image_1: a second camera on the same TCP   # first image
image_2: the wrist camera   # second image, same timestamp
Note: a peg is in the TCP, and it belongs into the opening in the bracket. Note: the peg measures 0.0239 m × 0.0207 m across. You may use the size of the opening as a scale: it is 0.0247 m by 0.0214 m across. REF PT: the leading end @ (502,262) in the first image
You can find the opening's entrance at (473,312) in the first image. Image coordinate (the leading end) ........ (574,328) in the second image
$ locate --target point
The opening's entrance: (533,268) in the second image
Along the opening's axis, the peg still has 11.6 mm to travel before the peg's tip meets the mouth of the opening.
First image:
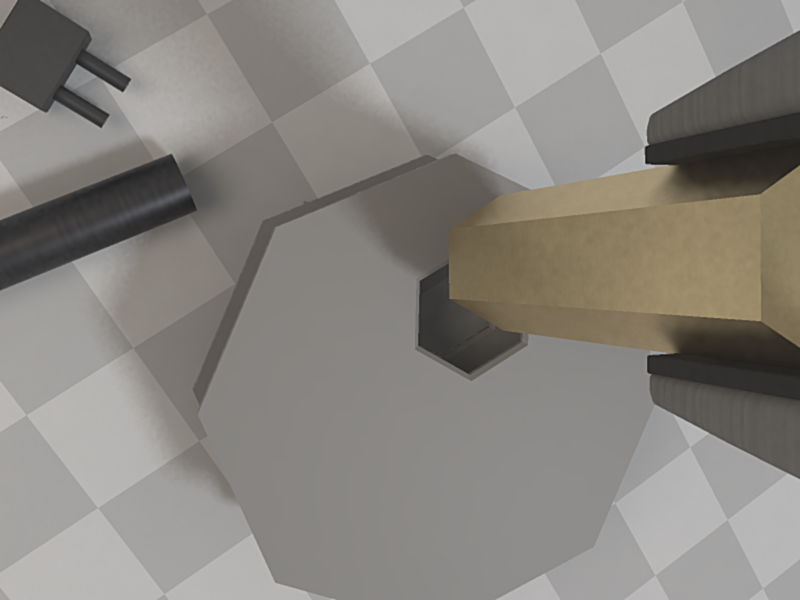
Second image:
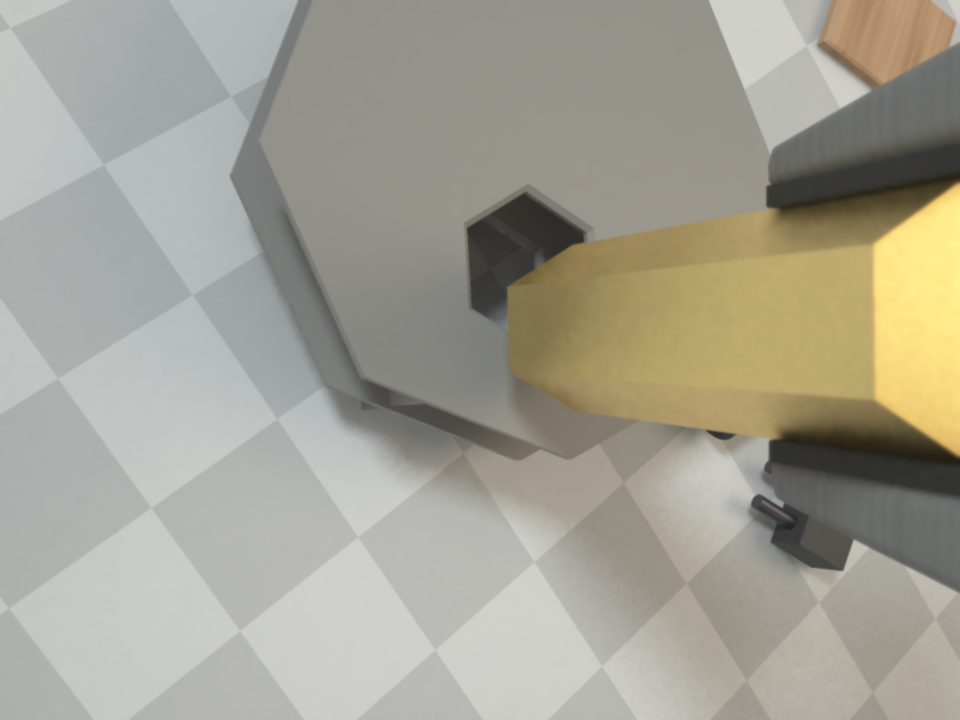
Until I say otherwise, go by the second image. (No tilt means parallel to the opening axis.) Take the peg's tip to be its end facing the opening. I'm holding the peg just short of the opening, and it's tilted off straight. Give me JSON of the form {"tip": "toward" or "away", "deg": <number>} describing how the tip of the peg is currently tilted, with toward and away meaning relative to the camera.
{"tip": "away", "deg": 6}
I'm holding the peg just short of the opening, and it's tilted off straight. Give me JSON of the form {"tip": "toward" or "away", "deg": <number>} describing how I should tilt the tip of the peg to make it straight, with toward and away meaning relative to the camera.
{"tip": "toward", "deg": 6}
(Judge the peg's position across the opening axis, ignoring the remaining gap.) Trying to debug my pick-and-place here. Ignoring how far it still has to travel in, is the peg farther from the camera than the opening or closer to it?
Closer
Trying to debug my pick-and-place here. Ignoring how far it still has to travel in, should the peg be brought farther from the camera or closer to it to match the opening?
Farther
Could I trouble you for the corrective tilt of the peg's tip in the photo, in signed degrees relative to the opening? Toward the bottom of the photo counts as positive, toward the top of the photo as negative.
+5°
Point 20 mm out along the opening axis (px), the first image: (516,331)
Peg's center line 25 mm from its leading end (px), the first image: (580,261)
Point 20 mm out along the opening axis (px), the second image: (603,242)
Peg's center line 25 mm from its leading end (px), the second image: (666,326)
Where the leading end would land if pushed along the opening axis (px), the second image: (535,337)
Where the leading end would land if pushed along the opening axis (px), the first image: (478,256)
